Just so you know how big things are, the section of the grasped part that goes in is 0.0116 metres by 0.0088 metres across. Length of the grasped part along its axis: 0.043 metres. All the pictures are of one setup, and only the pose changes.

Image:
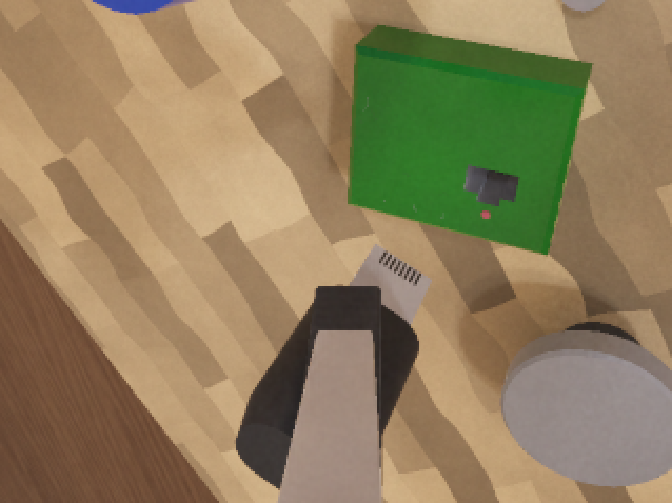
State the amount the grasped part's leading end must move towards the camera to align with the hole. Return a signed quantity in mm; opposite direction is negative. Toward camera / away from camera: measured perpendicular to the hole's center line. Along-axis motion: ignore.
-3
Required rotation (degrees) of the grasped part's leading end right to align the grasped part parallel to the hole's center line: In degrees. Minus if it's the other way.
0
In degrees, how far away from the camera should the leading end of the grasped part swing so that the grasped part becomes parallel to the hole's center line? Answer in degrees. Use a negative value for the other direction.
0
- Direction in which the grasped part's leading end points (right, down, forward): [0.35, -0.45, 0.82]

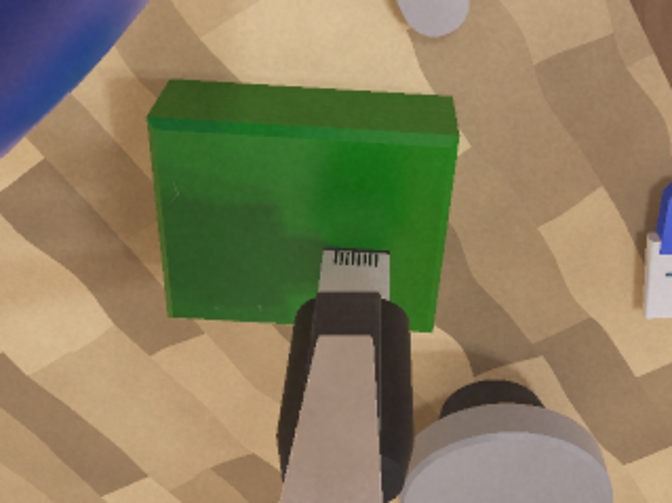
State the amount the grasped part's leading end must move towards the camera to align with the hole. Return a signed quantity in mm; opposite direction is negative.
0
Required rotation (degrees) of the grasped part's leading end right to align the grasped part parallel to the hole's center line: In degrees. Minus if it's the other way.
0
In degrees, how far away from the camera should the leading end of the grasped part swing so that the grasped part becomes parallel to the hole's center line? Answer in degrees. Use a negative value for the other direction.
0
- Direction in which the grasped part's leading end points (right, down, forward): [0.02, -0.51, 0.86]

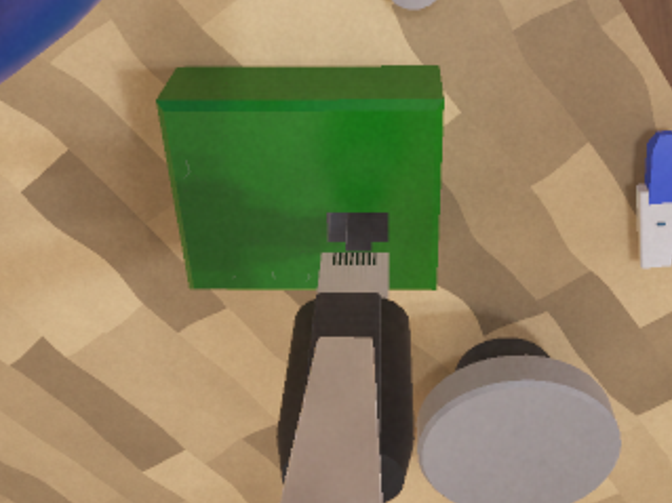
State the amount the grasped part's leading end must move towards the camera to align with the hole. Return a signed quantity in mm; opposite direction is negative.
0
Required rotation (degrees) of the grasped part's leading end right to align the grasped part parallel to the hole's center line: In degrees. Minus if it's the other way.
0
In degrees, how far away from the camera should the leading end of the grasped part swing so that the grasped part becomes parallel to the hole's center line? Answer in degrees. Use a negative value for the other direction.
0
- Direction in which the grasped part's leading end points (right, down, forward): [0.02, -0.51, 0.86]

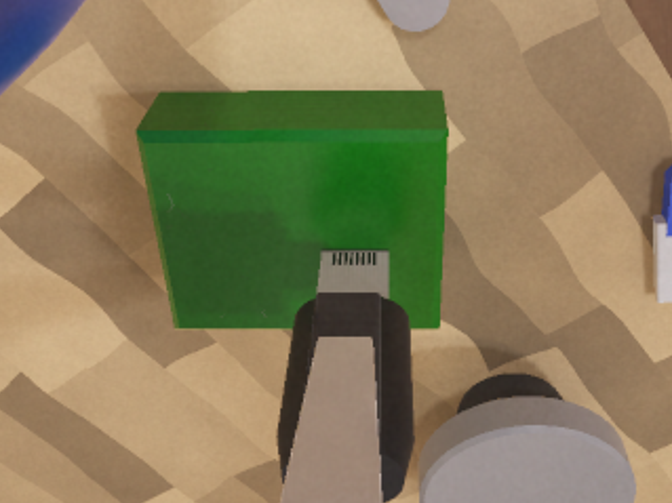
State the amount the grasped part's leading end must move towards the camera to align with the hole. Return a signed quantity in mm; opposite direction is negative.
0
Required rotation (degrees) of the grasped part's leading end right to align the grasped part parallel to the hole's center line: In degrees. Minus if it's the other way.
0
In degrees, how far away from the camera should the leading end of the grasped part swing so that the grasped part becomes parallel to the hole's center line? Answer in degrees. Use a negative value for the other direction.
0
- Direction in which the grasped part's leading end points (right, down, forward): [0.02, -0.51, 0.86]

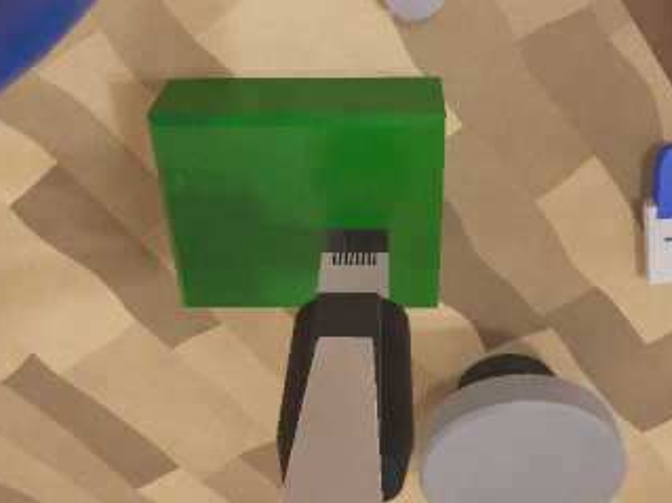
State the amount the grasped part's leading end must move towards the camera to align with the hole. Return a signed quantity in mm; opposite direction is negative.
0
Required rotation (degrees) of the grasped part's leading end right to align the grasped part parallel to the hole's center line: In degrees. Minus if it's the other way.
0
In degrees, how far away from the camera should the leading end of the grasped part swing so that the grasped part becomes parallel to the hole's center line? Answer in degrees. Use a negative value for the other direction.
0
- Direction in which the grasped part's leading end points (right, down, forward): [0.02, -0.51, 0.86]

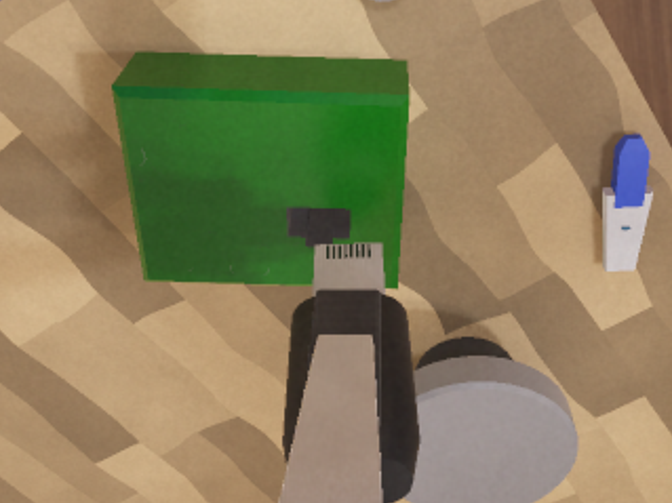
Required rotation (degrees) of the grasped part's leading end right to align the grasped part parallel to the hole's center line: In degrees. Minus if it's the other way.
3
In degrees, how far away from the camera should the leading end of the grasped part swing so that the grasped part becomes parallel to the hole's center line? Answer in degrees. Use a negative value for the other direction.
3
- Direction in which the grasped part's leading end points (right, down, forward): [-0.03, -0.57, 0.82]

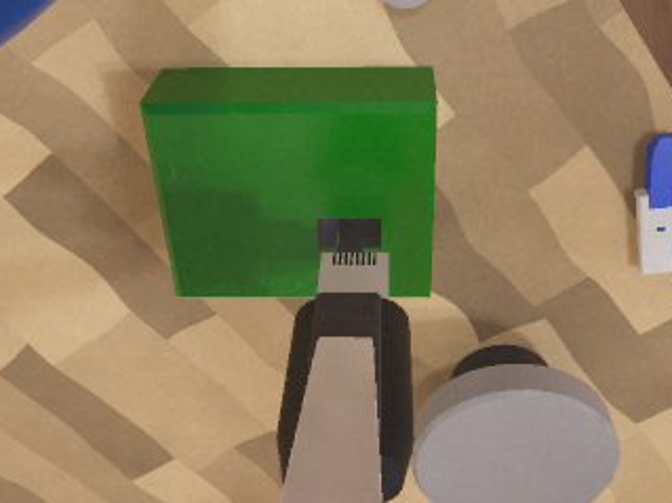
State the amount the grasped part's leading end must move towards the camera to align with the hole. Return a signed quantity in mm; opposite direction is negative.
1
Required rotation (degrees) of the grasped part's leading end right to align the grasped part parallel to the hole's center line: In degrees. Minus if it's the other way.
0
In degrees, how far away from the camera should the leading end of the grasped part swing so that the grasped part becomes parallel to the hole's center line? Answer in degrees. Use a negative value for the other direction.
0
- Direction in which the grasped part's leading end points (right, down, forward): [0.02, -0.51, 0.86]

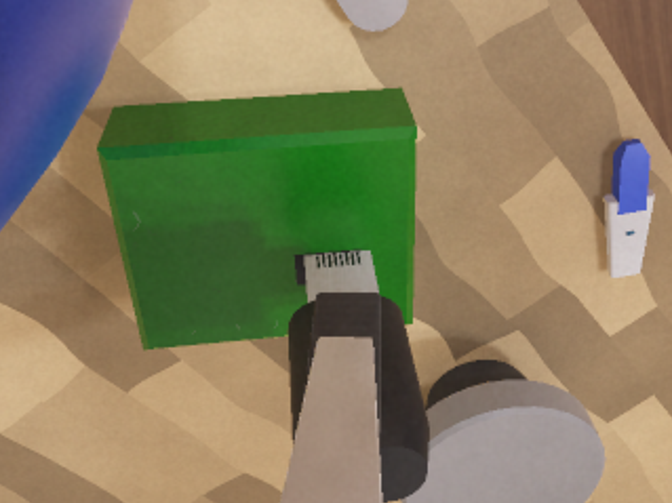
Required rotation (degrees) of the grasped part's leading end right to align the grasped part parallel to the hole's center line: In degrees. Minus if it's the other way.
0
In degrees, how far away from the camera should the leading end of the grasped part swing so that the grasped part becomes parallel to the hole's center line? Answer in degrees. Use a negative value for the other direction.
0
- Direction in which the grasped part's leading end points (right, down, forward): [-0.12, -0.50, 0.86]
